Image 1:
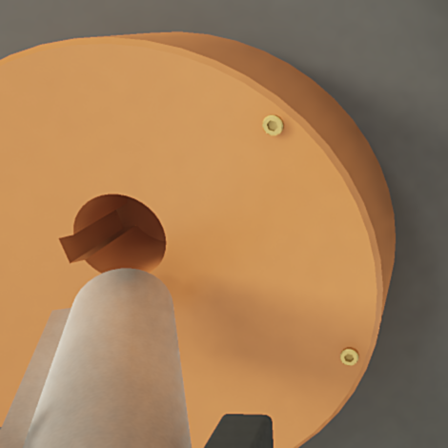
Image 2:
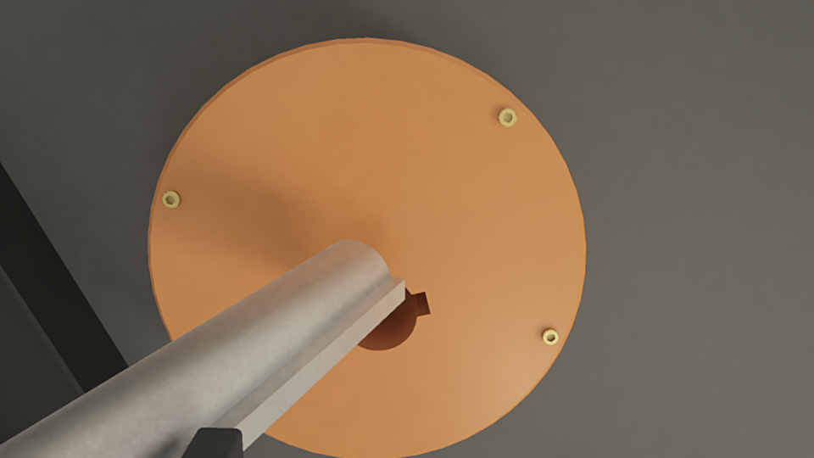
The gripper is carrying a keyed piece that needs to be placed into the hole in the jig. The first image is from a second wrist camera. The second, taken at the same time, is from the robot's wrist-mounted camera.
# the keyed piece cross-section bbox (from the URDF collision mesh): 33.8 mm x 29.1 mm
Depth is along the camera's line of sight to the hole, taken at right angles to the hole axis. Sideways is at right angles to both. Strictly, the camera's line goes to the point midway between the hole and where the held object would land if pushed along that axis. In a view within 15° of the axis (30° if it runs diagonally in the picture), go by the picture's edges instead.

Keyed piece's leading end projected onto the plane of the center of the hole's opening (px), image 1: (147, 290)
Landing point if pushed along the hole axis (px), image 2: (360, 265)
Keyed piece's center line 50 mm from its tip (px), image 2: (261, 348)
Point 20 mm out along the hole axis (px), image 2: (374, 335)
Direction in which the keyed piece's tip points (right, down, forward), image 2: [0.44, -0.31, 0.84]

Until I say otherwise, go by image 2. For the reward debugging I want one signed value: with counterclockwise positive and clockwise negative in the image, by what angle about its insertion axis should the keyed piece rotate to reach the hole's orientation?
15°
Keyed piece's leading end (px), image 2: (356, 278)

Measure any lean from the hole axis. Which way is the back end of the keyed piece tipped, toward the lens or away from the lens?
Away from the lens

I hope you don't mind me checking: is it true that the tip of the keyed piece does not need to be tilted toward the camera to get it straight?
Yes
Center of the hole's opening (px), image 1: (119, 237)
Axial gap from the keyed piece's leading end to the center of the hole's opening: 15.7 mm
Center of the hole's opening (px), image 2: (377, 314)

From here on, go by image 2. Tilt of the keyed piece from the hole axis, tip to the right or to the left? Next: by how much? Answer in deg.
Right, 24°

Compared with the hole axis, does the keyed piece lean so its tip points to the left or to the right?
Right
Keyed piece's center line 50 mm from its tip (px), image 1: (117, 374)

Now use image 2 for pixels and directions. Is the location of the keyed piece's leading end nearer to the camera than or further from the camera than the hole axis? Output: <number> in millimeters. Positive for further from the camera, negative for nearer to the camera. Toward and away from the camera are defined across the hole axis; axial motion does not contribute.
-17.9
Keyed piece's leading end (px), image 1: (123, 312)

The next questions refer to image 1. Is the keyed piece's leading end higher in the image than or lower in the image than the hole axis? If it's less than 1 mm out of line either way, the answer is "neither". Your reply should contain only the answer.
Lower

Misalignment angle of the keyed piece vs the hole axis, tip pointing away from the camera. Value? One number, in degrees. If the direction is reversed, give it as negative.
25

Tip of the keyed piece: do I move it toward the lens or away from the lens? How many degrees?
Toward the lens, 25°
